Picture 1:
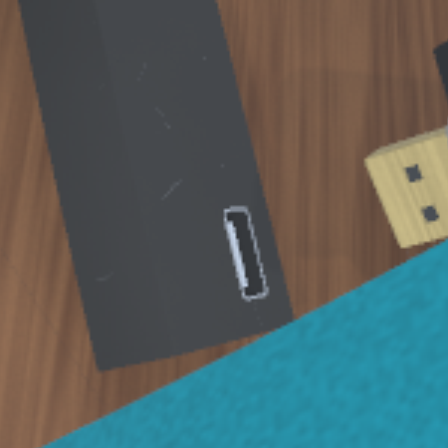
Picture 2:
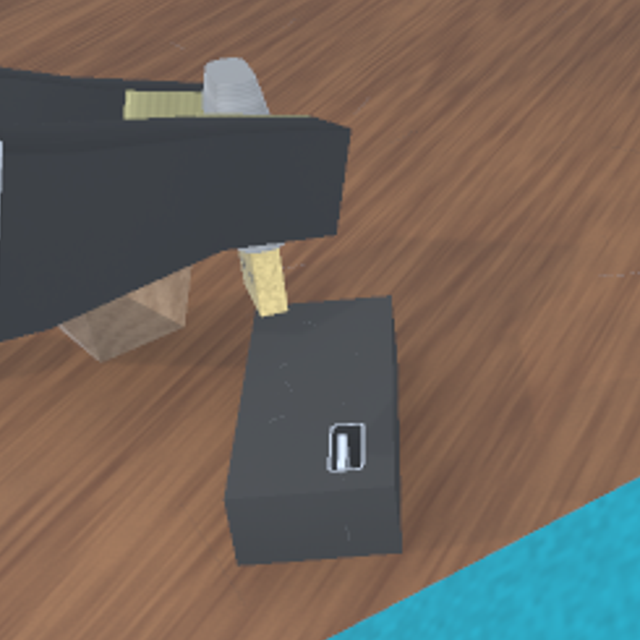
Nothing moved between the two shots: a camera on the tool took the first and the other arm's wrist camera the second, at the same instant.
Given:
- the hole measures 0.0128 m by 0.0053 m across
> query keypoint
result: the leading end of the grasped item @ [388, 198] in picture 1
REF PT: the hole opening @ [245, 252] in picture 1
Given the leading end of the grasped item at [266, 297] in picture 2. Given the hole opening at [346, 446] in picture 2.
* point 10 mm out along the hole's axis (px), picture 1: [300, 237]
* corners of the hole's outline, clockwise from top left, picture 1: [224, 211], [245, 209], [265, 292], [244, 297]
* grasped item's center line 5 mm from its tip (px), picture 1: [423, 188]
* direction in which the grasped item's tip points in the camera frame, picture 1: [-0.76, 0.27, 0.59]
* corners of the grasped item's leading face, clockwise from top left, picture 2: [244, 284], [270, 278], [288, 311], [261, 318]
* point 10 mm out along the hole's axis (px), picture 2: [340, 399]
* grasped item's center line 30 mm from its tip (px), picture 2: [238, 125]
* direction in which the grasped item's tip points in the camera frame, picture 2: [0.07, 0.85, 0.53]
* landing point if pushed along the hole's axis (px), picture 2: [290, 448]
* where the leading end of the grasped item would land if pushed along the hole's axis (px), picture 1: [202, 253]
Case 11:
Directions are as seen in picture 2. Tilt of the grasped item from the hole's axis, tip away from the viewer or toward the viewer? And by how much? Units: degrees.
away, 0.4 deg
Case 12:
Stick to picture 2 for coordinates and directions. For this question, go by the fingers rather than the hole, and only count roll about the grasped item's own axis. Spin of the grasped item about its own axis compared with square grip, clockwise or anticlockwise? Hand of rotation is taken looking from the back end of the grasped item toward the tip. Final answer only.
clockwise
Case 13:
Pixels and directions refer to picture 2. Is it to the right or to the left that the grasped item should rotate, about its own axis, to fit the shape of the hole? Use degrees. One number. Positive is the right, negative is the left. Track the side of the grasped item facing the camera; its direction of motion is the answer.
-18.4
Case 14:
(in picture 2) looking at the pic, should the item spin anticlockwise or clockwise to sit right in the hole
clockwise
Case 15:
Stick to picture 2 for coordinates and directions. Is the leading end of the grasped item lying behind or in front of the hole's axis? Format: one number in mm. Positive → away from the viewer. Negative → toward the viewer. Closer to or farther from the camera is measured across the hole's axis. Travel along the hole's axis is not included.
2.1
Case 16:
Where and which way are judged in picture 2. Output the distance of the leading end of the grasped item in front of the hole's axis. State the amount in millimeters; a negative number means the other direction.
-2.1
